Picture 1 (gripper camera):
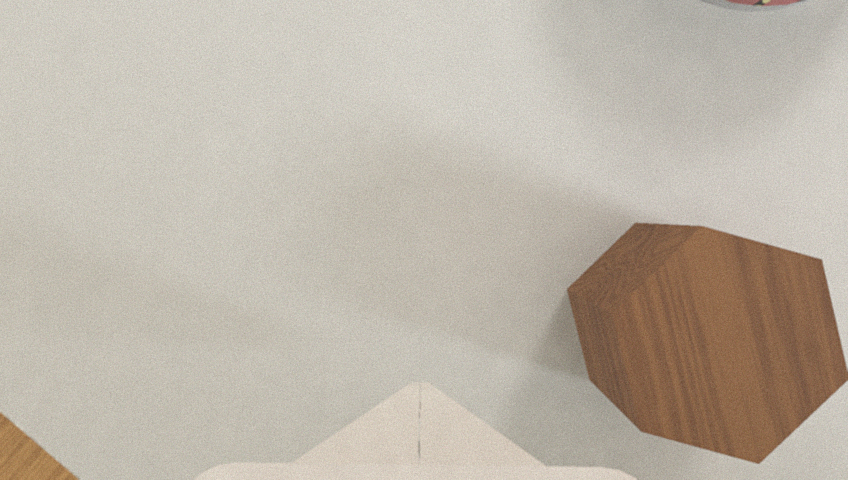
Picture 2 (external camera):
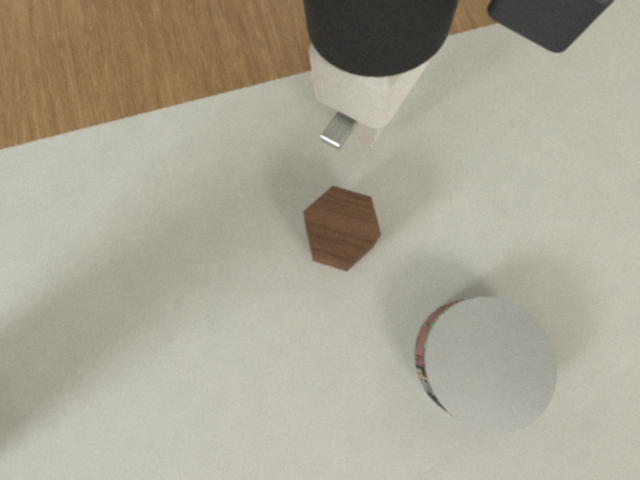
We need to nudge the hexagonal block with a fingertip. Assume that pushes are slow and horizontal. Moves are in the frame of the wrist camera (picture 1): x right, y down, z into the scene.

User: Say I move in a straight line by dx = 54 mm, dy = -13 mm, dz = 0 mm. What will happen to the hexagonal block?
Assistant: It slides along with almost no turn.

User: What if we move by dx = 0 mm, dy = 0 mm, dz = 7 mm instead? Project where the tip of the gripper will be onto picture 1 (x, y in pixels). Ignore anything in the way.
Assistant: (420, 387)

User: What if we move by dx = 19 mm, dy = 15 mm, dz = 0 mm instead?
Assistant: (493, 451)
